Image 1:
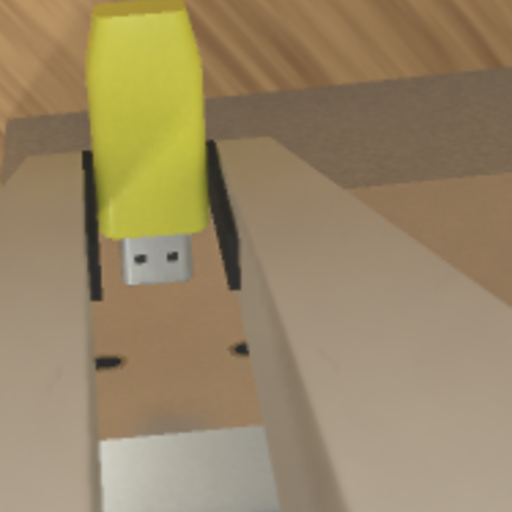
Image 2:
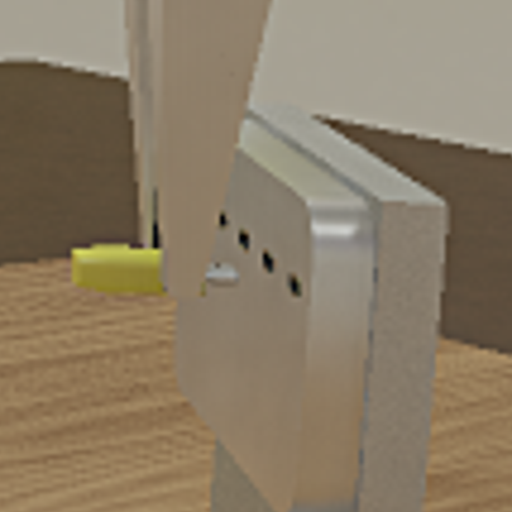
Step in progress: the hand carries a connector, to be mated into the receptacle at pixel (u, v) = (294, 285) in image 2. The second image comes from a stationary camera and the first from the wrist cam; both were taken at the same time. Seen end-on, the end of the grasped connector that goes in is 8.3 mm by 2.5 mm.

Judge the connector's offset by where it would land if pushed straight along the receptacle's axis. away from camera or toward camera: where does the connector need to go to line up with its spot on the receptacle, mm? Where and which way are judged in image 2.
toward camera, 9.3 mm
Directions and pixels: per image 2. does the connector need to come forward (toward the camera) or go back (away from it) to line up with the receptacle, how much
forward, 9.3 mm
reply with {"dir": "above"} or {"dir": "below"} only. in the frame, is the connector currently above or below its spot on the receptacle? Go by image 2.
{"dir": "above"}
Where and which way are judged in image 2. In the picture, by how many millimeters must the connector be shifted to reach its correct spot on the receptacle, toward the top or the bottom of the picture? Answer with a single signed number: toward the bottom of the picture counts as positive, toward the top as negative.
+1.6 mm
